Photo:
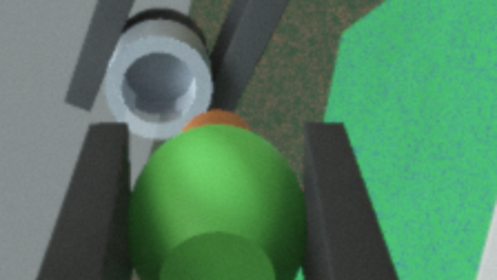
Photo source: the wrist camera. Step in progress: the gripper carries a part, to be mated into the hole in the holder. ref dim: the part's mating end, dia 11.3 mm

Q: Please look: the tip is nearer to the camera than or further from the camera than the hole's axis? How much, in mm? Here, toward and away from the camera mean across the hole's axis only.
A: Nearer, 1.3 mm
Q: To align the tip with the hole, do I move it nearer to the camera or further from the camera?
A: Further
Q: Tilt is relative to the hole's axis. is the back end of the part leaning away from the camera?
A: yes
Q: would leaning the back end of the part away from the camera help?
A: no
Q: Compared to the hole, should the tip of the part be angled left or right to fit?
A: Left.
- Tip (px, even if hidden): [216, 137]
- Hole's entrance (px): [158, 88]
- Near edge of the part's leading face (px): [216, 111]
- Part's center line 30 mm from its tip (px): [217, 238]
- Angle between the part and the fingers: 0°
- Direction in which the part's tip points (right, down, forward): [0.00, -0.38, 0.93]
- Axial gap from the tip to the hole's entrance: 30.7 mm
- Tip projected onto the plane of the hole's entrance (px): [210, 79]
